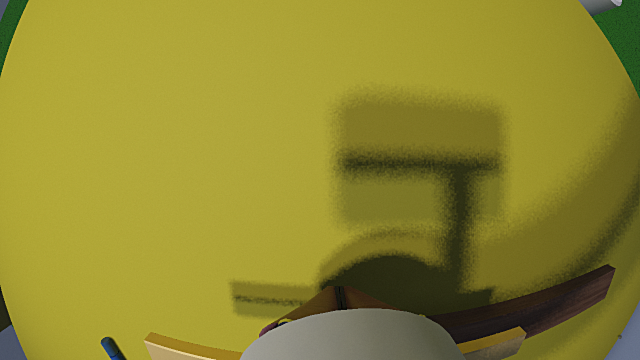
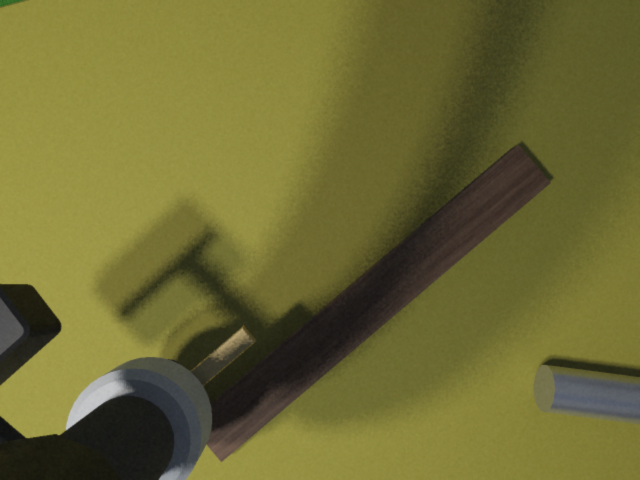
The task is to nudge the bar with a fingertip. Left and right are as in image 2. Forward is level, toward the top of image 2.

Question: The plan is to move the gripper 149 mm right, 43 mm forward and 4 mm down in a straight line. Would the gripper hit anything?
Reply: Yes
